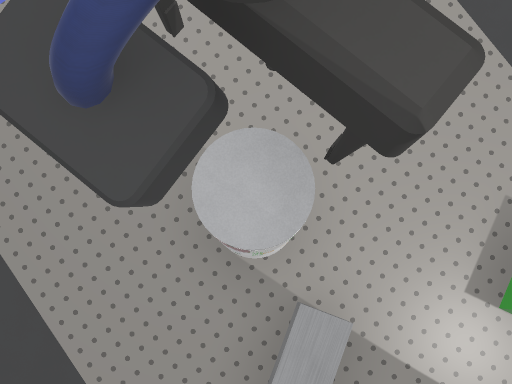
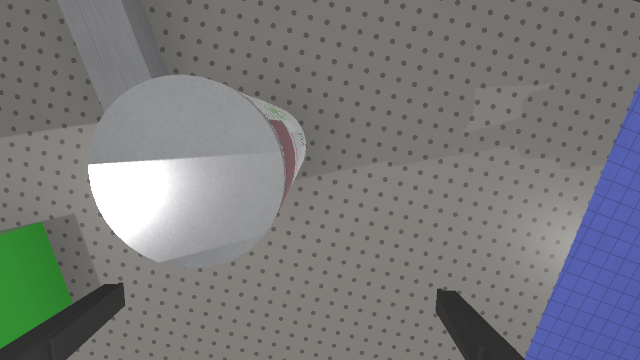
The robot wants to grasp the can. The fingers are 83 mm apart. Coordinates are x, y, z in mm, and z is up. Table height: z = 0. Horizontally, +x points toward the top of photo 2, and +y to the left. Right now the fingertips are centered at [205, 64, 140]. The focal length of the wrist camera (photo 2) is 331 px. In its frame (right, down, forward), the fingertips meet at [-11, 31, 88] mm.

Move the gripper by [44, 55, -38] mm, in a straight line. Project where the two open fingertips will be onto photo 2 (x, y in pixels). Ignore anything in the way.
[21, 127] and [252, 131]

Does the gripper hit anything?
Yes

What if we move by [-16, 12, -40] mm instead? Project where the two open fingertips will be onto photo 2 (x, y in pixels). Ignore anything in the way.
[157, 280] and [367, 284]

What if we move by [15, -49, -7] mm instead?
[307, 231] and [605, 236]

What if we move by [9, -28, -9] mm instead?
[237, 249] and [523, 254]
